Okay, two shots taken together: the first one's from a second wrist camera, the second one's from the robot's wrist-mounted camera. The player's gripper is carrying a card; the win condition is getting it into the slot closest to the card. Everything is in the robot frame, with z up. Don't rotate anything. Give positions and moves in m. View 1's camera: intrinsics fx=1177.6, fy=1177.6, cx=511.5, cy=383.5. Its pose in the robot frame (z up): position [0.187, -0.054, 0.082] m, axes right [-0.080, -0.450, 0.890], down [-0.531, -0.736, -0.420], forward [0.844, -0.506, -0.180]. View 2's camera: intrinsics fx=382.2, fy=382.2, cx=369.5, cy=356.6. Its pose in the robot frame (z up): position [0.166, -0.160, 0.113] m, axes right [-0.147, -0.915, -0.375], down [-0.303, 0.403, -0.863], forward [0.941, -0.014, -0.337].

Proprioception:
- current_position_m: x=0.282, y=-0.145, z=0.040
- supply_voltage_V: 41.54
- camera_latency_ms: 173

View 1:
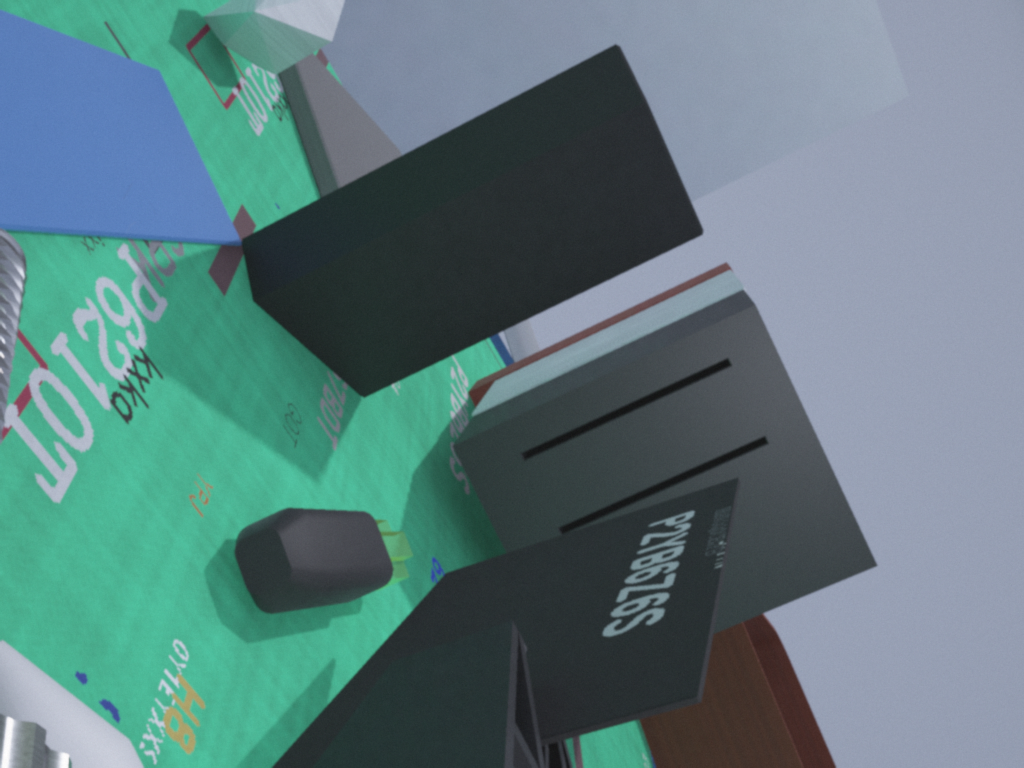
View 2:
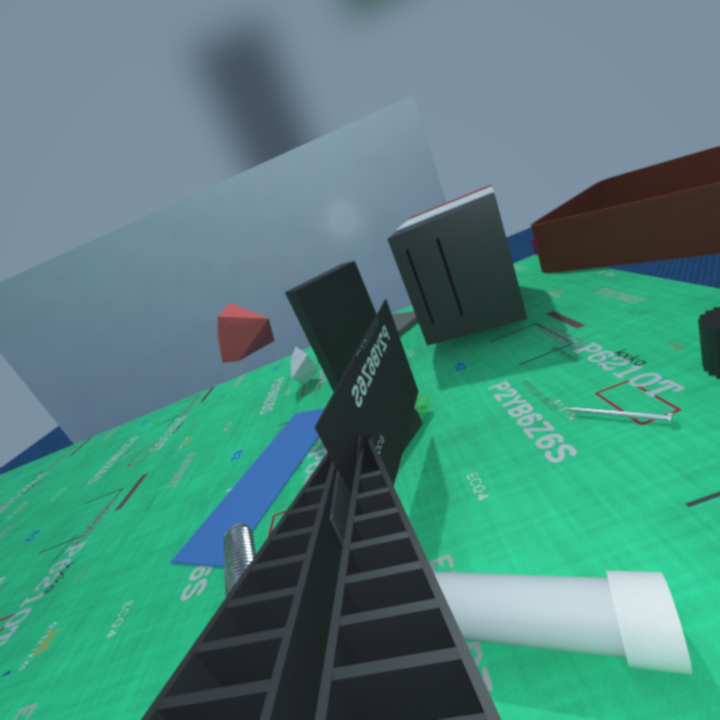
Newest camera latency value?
173 ms

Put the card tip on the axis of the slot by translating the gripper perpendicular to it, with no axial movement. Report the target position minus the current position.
x=0.000, y=0.001, z=0.005

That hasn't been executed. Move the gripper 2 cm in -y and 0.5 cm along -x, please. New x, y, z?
x=0.277, y=-0.165, z=0.040
